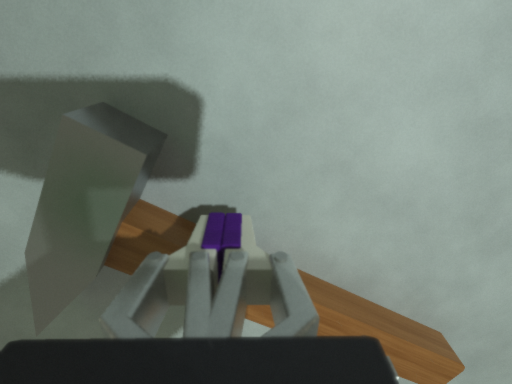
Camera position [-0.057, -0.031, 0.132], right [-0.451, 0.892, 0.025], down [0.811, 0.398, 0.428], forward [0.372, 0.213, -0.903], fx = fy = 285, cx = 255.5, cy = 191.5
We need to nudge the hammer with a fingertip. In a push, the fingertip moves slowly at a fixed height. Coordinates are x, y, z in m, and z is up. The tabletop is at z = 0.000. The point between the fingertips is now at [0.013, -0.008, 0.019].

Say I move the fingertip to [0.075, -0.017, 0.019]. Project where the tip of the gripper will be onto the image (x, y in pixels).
[163, 311]

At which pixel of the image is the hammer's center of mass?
[118, 227]

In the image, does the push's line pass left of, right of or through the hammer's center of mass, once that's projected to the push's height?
Right of it

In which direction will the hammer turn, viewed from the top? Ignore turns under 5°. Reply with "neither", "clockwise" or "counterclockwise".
clockwise
